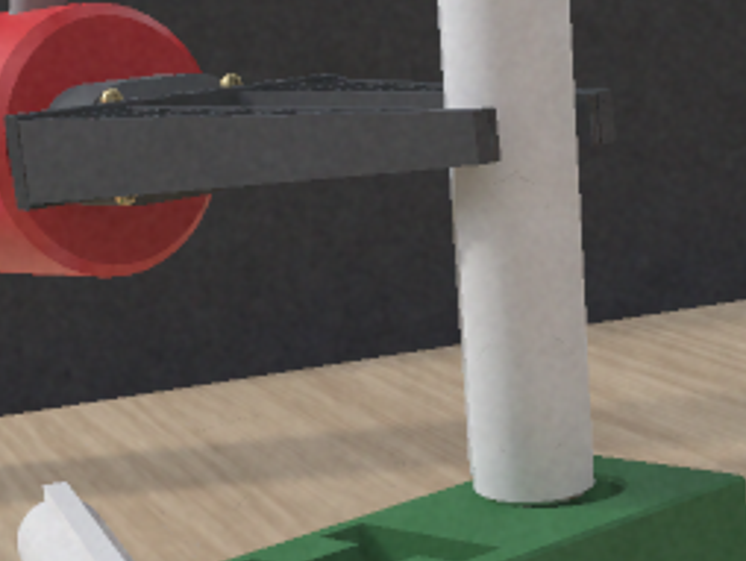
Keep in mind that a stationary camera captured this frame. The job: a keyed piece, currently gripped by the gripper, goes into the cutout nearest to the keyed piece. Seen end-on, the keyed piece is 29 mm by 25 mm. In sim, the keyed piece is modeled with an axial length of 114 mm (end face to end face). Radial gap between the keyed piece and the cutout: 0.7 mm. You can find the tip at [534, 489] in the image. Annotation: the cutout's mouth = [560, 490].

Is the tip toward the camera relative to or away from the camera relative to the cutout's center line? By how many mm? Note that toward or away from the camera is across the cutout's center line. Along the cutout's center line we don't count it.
Unclear from this view: probably between 9.0 mm toward and 2.0 mm away. I'd look again from closer, or from another side.
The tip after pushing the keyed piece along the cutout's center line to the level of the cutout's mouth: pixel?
[535, 493]
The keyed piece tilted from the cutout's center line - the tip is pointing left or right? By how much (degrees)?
left, 1.6 degrees
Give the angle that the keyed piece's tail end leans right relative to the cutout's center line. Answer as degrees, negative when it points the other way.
1.6
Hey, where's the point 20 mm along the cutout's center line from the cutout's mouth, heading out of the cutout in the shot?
[552, 396]
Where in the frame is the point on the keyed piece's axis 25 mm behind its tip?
[528, 373]
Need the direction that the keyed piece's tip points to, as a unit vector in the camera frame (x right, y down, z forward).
[0.06, 0.95, 0.29]
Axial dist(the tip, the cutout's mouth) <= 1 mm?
yes
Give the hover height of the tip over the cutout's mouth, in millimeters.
0.8 mm
